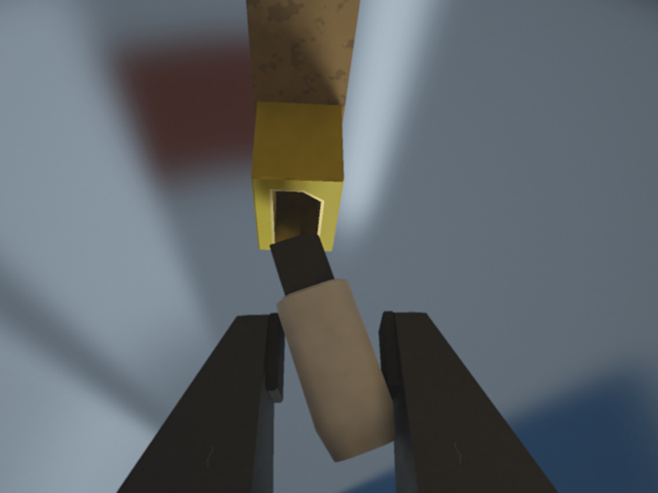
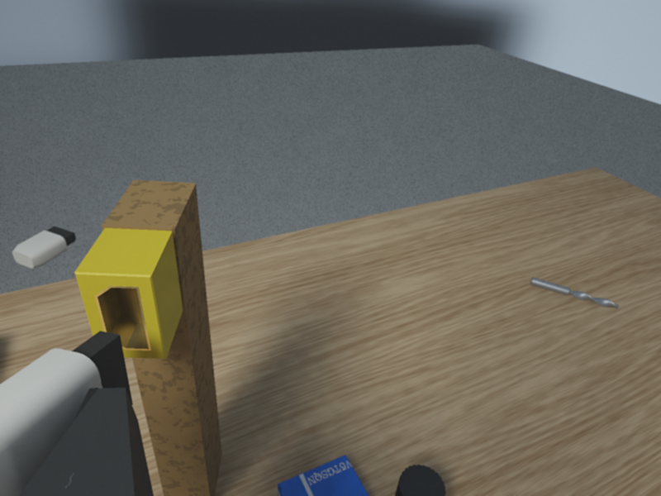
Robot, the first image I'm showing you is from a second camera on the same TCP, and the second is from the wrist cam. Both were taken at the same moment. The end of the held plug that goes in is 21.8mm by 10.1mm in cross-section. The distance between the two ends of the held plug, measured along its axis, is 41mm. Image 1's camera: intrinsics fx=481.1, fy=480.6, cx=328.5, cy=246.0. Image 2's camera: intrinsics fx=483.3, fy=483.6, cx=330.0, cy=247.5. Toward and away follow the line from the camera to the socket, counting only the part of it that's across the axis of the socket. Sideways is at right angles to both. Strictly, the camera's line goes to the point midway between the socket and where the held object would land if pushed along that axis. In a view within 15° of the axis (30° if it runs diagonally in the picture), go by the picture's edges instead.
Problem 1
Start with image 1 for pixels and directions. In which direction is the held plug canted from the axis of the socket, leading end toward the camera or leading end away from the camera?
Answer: Toward

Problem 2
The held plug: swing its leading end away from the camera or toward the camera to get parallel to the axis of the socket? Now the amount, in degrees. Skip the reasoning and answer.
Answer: Away, 10.7 degrees

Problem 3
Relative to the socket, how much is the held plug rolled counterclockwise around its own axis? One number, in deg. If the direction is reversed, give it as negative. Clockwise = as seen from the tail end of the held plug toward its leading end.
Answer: 5.1

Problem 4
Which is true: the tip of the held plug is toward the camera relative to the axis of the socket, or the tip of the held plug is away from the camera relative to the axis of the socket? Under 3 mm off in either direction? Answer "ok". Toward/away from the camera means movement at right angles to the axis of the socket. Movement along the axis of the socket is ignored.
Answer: Toward
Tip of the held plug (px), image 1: (296, 252)
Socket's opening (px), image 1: (296, 219)
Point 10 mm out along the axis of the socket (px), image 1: (295, 256)
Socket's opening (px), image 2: (123, 319)
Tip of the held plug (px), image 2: (111, 366)
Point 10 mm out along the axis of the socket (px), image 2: (110, 345)
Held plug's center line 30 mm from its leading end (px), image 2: (9, 451)
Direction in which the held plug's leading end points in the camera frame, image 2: [0.30, -0.36, 0.88]
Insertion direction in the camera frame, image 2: [-0.02, -0.56, 0.83]
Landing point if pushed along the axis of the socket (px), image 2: (126, 333)
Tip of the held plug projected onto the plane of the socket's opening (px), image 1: (297, 206)
